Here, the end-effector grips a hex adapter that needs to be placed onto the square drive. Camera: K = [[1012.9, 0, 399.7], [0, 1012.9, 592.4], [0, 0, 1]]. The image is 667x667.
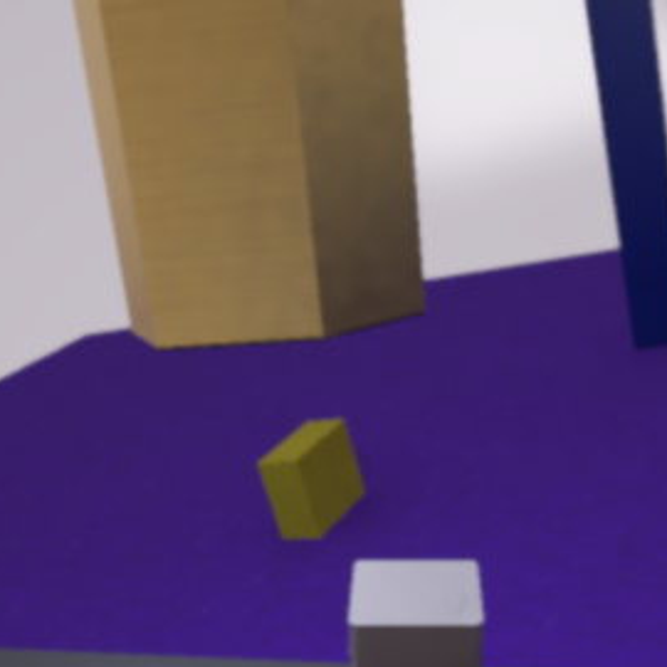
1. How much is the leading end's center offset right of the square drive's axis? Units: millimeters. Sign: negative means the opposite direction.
-12.0
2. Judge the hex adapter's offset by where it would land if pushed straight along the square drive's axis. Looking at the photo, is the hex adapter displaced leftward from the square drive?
Yes
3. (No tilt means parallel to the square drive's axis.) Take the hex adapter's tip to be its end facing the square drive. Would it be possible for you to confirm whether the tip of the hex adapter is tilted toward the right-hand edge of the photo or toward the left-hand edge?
It is tilted toward the right-hand edge.
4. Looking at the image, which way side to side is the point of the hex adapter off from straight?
Right
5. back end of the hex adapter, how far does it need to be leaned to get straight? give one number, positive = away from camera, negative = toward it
-8°
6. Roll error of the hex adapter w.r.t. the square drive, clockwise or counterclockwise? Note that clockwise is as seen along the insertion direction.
Clockwise
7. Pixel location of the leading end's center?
[275, 324]
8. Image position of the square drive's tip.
[415, 590]
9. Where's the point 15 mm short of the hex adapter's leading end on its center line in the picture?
[251, 132]
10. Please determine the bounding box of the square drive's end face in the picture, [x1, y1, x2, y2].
[348, 560, 483, 624]
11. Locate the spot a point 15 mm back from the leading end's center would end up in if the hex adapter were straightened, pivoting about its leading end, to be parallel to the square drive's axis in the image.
[262, 133]
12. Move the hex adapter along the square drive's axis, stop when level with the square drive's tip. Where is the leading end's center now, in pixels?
[294, 593]
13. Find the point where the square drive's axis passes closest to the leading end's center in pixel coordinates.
[415, 322]
